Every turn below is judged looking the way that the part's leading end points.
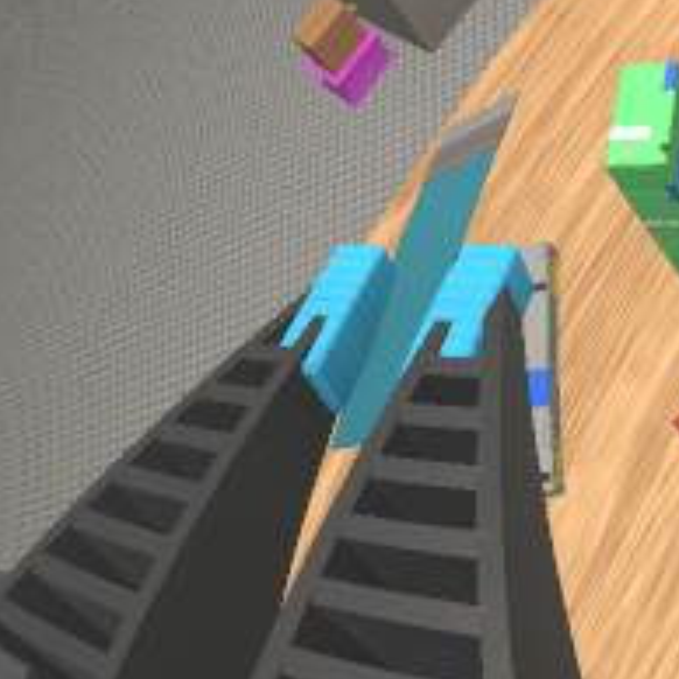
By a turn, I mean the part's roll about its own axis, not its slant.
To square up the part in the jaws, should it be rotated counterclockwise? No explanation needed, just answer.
No
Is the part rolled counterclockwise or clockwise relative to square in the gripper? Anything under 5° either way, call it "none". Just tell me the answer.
Counterclockwise
